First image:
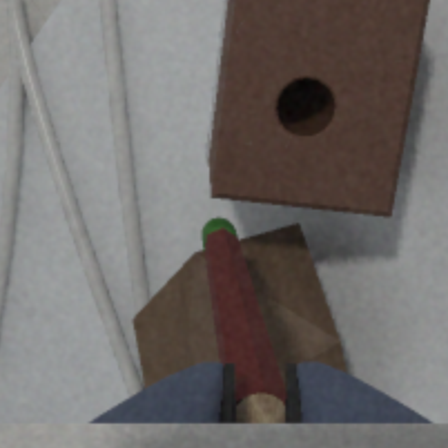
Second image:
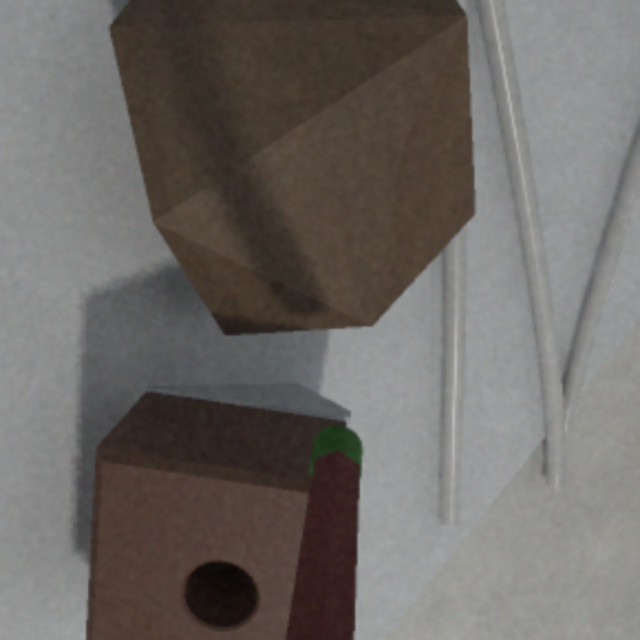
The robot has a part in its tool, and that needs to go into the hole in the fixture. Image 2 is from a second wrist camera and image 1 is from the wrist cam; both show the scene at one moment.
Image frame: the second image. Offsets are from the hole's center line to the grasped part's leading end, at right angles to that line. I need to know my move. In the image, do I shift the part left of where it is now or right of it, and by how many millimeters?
Left of it, 17 mm

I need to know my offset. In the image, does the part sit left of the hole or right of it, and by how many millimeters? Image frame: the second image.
Right of it, 17 mm

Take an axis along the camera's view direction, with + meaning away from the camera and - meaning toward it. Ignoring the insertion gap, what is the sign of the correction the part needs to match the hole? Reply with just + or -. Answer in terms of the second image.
+

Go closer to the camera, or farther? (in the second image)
Farther.

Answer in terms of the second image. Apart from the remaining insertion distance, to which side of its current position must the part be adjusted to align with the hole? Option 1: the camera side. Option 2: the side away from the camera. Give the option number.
2

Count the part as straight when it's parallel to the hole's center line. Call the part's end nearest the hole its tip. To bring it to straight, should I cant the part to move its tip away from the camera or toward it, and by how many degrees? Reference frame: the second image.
Tip away from the camera, 4°

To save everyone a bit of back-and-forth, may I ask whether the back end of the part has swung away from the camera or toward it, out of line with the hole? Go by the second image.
Away

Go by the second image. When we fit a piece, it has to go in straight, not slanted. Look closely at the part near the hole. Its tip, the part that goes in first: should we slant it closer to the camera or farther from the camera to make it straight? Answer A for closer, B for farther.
B
